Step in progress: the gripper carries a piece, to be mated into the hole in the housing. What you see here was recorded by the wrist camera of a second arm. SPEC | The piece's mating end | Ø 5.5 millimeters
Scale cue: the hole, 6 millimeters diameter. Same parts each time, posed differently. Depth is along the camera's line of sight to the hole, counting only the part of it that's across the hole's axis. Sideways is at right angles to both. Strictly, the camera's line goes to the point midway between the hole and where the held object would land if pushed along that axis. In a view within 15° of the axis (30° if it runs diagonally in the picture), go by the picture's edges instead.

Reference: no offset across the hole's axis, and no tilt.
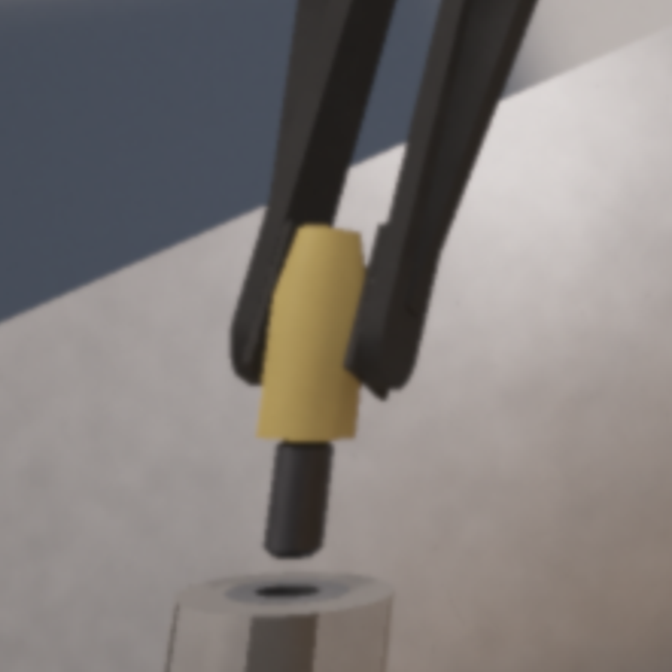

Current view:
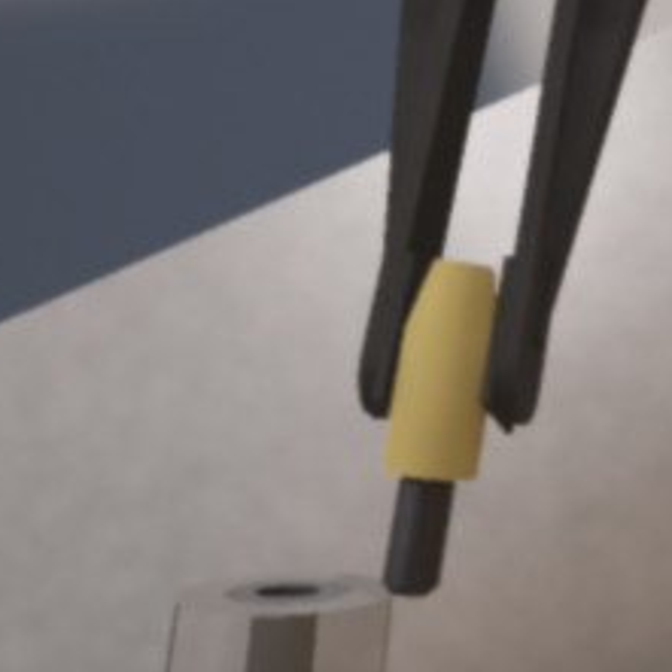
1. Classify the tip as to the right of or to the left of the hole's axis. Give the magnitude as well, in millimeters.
Right, 11.1 mm
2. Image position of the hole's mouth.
(288, 591)

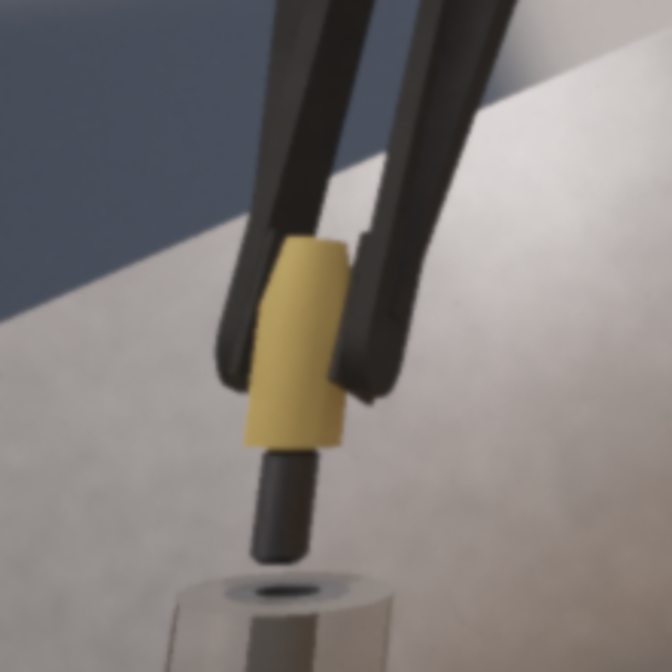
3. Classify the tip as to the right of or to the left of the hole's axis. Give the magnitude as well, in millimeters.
Left, 1.2 mm
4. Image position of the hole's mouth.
(288, 591)

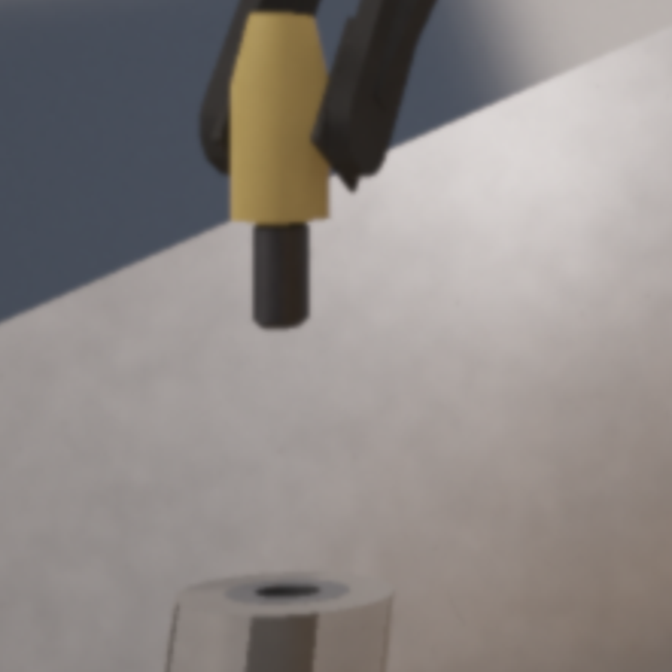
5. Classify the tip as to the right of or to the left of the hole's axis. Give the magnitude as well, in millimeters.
Left, 3.7 mm
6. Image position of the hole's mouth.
(288, 591)

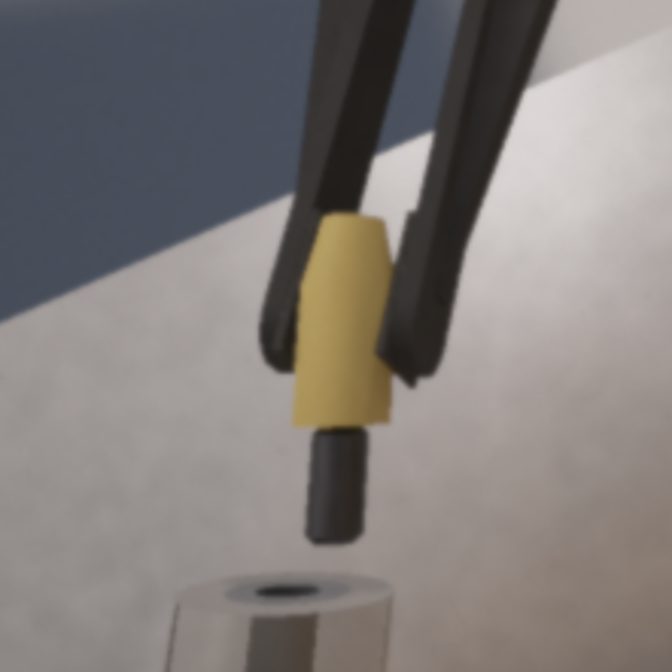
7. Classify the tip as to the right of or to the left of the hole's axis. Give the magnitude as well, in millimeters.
Right, 3.6 mm
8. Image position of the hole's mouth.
(288, 591)

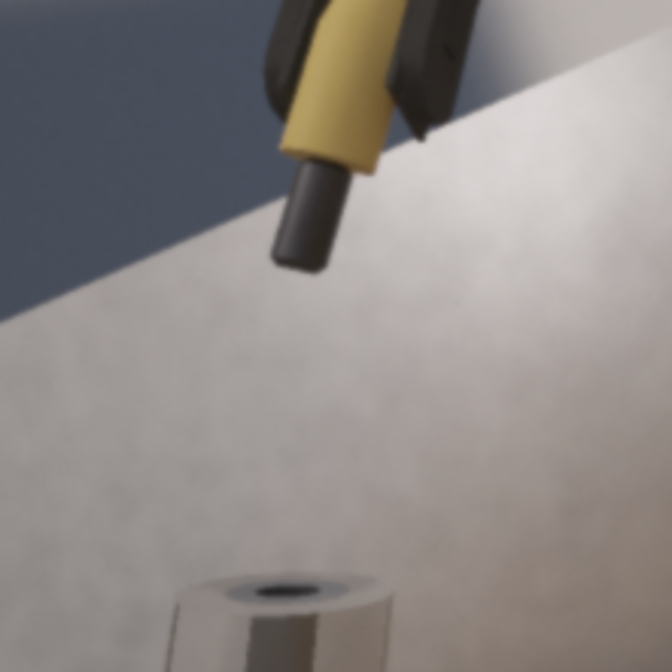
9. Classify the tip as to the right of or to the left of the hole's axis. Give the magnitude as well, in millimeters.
Left, 2.8 mm
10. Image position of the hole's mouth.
(288, 591)
